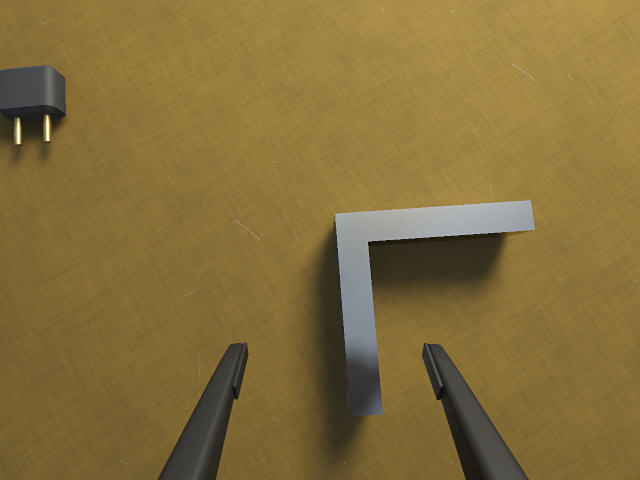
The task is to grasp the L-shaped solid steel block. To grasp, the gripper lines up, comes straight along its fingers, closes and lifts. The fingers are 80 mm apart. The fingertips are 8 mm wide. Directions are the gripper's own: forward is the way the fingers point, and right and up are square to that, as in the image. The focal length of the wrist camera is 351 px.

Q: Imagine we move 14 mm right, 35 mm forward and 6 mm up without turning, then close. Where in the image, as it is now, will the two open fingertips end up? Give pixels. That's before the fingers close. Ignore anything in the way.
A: [284, 291] and [433, 292]

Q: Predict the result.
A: The fingers miss it, and close on air.

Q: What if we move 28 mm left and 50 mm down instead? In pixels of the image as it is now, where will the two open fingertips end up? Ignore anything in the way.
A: [202, 418] and [355, 418]

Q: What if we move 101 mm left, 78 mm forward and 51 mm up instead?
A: [91, 184] and [227, 185]

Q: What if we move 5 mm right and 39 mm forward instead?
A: [268, 296] and [413, 297]

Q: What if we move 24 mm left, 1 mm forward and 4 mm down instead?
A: [196, 352] and [368, 353]

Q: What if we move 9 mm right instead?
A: [266, 348] and [441, 348]

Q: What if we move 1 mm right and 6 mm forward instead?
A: [252, 339] and [421, 340]
